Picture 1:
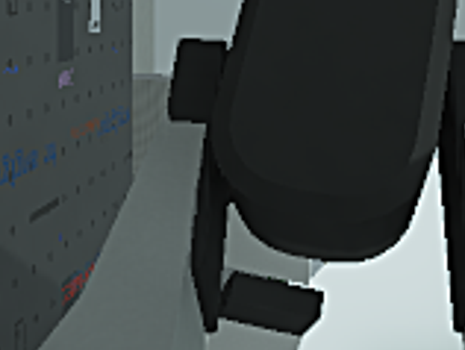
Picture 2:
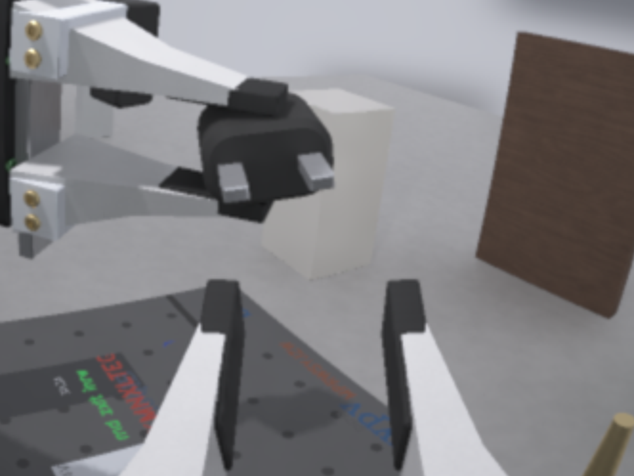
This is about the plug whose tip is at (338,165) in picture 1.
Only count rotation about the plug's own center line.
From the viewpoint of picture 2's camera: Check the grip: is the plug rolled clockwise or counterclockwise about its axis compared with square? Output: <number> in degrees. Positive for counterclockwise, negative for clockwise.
11

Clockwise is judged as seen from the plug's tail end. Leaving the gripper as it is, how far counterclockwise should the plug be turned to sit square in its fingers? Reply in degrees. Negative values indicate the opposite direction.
11

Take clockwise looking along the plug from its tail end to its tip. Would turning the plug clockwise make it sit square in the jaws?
No
